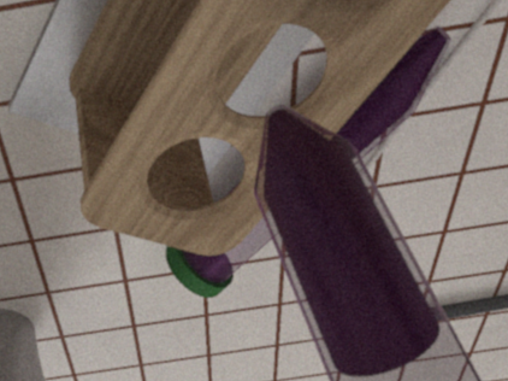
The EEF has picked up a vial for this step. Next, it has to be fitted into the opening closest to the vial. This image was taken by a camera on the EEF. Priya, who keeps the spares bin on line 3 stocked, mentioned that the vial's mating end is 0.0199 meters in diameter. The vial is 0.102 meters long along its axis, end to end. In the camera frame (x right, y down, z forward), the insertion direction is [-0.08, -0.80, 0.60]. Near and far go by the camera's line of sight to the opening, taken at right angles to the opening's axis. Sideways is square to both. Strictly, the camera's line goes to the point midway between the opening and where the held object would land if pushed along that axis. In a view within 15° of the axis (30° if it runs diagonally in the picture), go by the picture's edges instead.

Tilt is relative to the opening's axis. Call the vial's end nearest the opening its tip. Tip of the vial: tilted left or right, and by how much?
Left by 5°
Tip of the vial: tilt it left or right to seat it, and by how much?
Right by 5°
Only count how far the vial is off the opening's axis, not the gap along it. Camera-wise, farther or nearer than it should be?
Farther
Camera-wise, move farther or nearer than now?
Nearer
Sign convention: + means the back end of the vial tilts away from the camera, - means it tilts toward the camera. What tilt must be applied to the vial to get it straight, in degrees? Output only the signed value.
-2
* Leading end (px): [277, 115]
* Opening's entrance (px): [272, 76]
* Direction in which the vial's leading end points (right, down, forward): [-0.17, -0.79, 0.59]
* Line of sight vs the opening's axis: 40°
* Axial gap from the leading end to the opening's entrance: 7.4 mm
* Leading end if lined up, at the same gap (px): [280, 100]
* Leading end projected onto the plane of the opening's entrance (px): [269, 91]
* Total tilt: 5°
